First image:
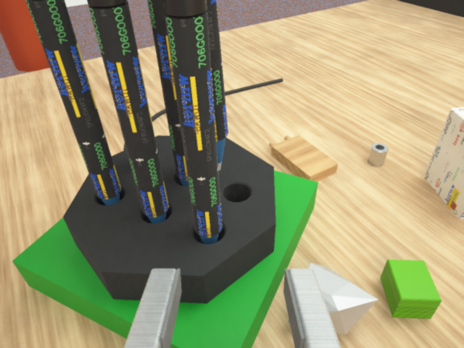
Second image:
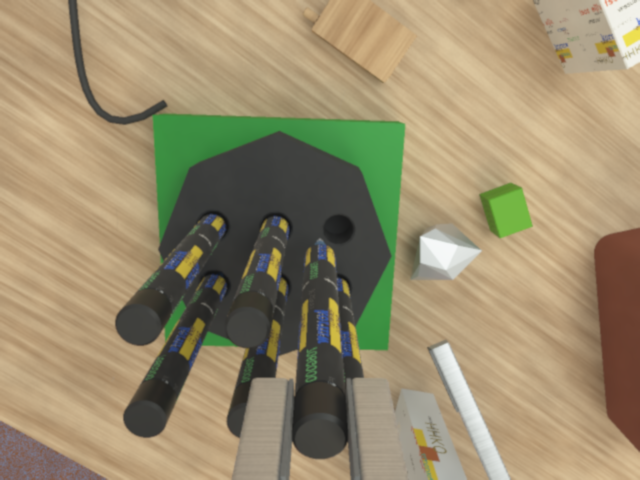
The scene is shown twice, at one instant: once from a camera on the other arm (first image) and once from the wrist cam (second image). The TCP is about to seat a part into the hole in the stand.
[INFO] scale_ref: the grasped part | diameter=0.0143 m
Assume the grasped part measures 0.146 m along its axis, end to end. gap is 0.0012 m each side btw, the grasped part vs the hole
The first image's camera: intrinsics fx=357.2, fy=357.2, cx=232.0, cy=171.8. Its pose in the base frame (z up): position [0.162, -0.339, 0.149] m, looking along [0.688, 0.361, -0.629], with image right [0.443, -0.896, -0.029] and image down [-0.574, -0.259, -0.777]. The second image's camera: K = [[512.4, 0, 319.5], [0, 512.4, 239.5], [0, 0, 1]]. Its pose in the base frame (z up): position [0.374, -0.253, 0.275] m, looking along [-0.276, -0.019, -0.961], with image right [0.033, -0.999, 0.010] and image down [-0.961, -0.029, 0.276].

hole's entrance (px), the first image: [236, 191]
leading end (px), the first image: [219, 169]
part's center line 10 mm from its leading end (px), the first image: [217, 156]
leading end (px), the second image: [320, 240]
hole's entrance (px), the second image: [338, 230]
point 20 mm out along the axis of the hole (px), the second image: [340, 240]
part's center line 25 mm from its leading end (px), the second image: [320, 257]
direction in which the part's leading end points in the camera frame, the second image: [0.00, -0.34, 0.94]
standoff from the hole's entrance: 14.6 mm
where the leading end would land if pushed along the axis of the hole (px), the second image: [319, 232]
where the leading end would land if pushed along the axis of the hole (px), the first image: [220, 188]

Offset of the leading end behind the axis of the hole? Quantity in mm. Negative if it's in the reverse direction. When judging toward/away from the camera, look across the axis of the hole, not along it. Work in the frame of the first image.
3.3

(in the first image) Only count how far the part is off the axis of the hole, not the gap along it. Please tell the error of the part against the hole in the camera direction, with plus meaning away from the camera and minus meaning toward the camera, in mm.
+3.3 mm

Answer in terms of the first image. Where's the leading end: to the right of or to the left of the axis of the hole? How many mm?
9.7 mm left

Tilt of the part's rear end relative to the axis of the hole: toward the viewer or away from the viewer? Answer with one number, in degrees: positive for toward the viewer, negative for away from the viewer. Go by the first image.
3

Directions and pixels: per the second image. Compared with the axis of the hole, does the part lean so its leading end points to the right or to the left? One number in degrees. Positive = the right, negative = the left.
1

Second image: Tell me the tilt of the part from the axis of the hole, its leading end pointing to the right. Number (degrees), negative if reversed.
1
